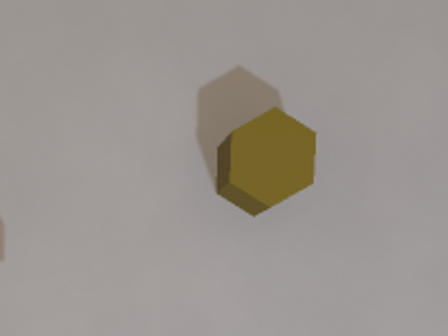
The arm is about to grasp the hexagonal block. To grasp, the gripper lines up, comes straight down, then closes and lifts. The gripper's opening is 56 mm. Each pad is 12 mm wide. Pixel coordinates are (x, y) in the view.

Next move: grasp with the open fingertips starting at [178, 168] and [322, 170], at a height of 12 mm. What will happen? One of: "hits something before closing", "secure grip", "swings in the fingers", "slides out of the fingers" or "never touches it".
secure grip
